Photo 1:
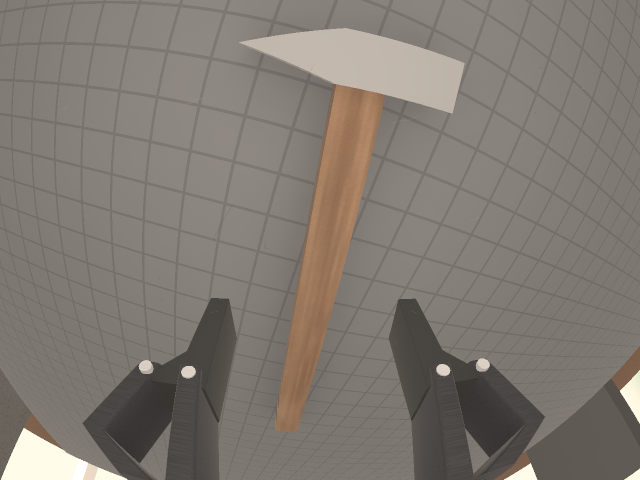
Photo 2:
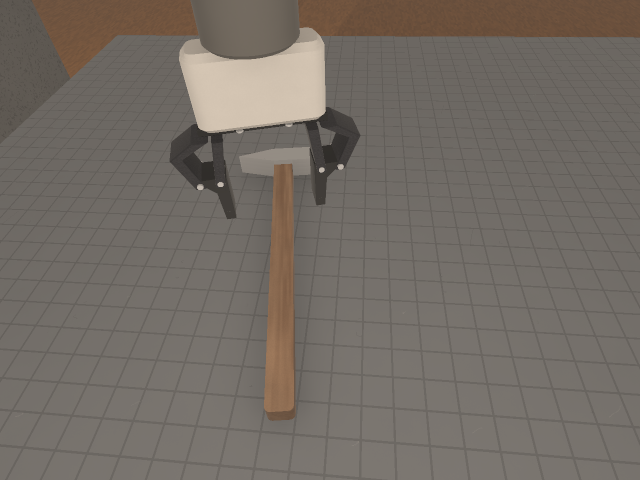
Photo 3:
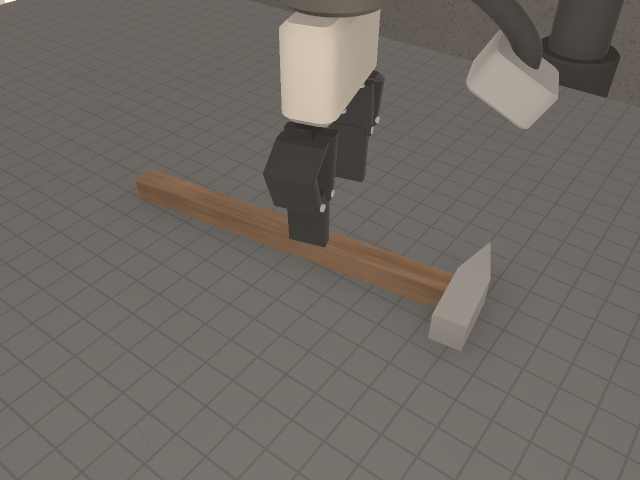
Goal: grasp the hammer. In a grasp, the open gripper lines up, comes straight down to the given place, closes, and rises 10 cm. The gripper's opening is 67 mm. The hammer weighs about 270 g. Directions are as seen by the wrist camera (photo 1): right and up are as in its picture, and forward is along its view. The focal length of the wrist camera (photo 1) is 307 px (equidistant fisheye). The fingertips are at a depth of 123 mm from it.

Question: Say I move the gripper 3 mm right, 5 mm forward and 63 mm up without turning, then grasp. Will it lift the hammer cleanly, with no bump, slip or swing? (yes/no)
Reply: yes

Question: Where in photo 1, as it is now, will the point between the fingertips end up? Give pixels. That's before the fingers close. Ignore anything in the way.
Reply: (320, 169)

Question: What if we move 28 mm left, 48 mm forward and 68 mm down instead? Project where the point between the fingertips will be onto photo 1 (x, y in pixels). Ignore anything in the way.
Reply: (270, 403)

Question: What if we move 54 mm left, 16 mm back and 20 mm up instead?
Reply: (170, 275)
